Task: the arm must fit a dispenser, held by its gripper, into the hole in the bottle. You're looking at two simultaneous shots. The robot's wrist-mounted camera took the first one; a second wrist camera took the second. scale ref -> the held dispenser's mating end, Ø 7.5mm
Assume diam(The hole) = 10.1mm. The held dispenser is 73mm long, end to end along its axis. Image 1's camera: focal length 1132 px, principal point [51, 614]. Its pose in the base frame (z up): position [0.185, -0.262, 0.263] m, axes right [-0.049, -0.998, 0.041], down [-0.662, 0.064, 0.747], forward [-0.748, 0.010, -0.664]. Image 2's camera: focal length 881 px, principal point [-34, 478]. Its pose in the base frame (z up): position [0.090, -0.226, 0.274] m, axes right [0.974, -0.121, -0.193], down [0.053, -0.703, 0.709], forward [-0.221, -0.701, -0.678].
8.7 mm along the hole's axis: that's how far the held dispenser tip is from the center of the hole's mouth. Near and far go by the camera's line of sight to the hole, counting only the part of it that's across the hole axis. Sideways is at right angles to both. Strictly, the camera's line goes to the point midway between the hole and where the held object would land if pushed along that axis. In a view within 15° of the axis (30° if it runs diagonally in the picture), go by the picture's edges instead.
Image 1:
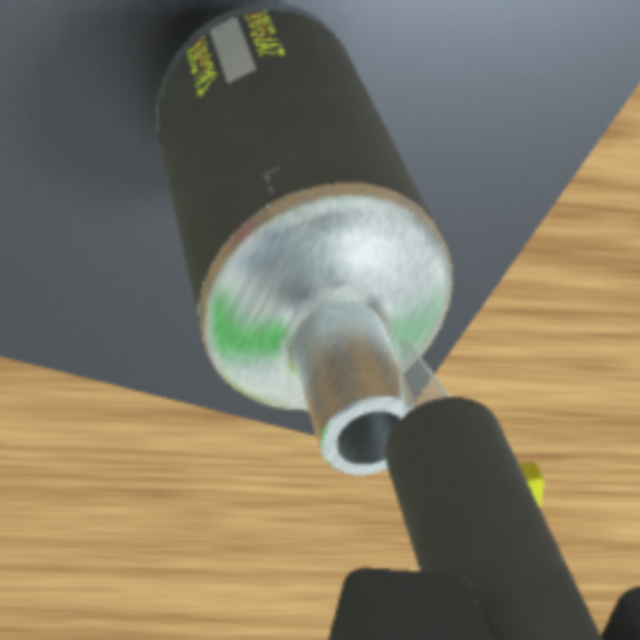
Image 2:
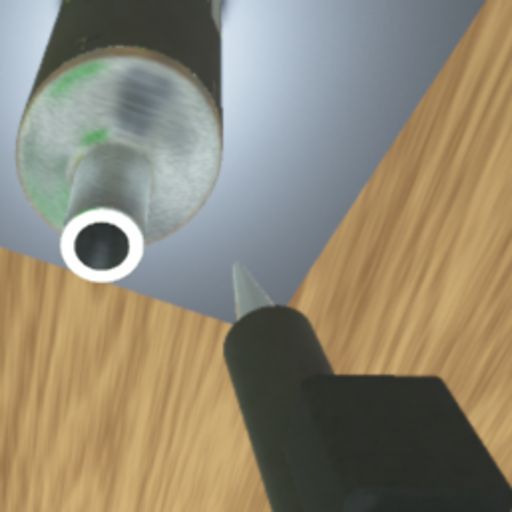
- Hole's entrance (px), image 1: [371, 438]
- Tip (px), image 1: [402, 345]
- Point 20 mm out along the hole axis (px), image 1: [405, 534]
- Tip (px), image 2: [237, 265]
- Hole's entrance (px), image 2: [101, 246]
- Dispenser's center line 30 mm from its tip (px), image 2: [277, 367]
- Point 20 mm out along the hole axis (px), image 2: [90, 313]
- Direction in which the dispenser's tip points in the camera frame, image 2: [0.06, -0.64, 0.76]
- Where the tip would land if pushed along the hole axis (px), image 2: [236, 237]
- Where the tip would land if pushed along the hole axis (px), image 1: [386, 305]

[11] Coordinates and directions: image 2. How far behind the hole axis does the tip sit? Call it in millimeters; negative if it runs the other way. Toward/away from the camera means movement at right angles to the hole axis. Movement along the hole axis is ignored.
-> -2.2

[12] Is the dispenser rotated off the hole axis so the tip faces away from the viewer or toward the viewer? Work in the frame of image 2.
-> Away

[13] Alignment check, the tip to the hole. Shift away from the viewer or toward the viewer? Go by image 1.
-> Away

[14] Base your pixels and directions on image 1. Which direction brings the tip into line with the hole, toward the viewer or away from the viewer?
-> Away
